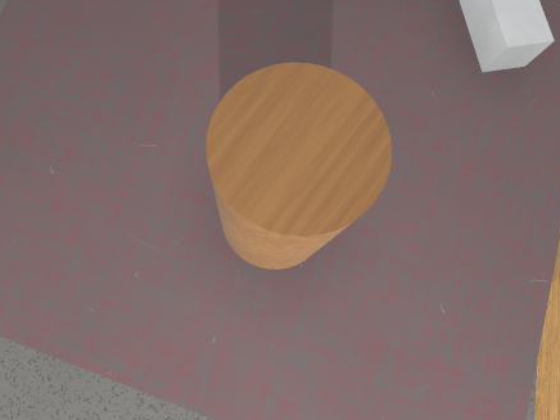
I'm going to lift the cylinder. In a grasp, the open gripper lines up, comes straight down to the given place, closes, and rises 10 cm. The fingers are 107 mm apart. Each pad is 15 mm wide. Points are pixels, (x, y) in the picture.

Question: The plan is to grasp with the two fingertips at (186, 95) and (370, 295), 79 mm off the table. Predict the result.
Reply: It's held firmly, and lifts cleanly.
